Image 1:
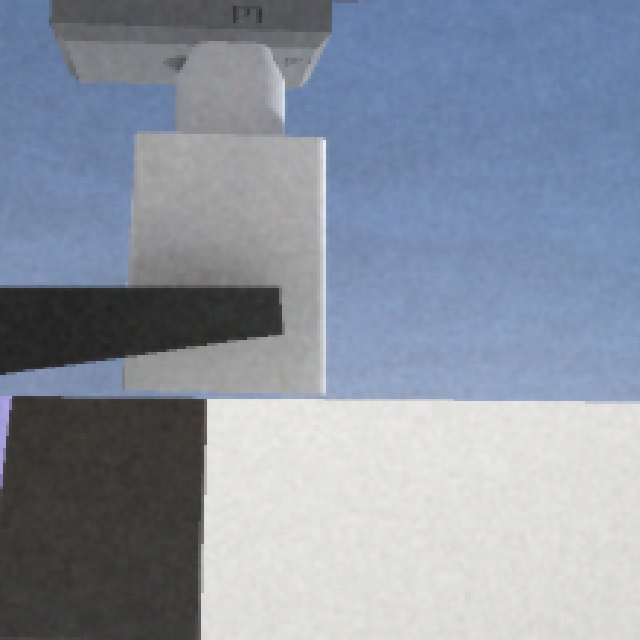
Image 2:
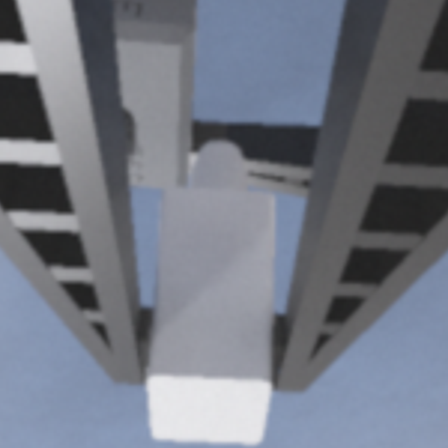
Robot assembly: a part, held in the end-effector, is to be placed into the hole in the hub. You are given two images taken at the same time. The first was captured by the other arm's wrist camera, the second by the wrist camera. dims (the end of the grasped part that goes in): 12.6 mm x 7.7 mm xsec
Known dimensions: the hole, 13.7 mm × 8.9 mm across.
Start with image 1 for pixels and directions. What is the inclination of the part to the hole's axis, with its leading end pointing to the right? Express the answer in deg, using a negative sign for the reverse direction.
0.0
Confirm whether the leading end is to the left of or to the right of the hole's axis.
right
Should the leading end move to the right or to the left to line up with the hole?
left
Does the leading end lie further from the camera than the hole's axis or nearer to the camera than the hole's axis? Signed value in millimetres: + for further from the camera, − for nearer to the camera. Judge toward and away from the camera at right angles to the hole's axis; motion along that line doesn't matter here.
-16
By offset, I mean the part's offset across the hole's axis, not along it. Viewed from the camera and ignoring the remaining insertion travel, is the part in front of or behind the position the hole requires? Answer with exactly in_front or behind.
in_front
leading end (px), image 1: (231, 47)
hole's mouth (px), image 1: (214, 66)
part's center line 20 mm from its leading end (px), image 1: (227, 222)
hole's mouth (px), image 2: (102, 133)
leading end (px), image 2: (220, 160)
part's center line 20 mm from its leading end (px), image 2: (213, 288)
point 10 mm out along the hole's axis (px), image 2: (96, 196)
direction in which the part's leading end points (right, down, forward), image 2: [0.02, -0.92, 0.40]
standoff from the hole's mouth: 2 mm
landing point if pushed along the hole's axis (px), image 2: (220, 148)
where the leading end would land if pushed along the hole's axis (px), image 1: (231, 32)
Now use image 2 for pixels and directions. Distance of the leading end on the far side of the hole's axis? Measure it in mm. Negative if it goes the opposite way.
1
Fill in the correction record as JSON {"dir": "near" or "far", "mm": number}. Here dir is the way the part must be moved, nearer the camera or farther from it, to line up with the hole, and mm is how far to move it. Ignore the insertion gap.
{"dir": "near", "mm": 1}
